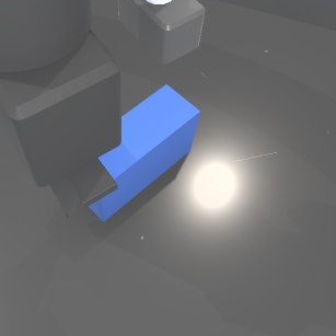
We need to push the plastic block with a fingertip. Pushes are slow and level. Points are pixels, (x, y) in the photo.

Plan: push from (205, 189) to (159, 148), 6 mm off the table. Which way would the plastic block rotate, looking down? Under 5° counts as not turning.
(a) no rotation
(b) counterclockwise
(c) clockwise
b
